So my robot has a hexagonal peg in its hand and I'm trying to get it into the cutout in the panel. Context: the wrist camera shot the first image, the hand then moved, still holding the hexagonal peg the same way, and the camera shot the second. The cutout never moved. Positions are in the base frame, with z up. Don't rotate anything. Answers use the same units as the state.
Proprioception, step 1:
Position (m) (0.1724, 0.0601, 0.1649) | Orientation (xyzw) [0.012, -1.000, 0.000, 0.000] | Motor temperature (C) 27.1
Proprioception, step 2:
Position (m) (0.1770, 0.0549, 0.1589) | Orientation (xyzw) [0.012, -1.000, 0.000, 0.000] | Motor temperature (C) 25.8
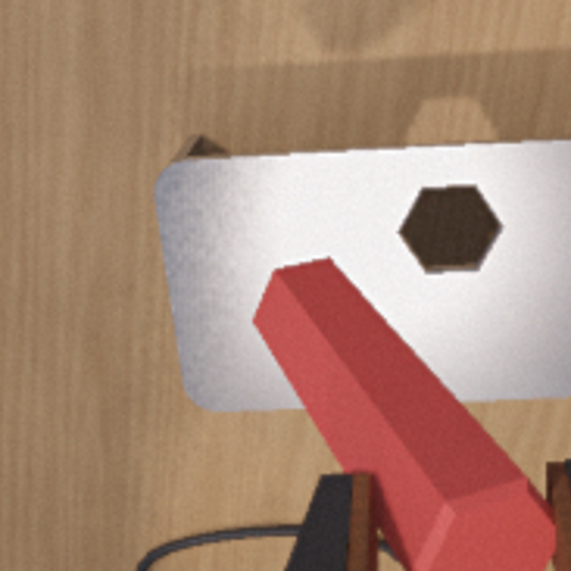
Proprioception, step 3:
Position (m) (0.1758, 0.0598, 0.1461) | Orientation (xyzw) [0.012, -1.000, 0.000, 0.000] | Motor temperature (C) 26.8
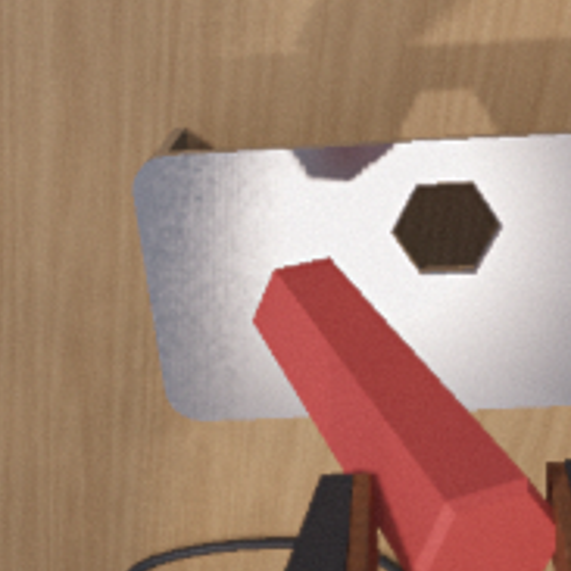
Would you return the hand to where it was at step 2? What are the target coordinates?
(0.1770, 0.0549, 0.1589)
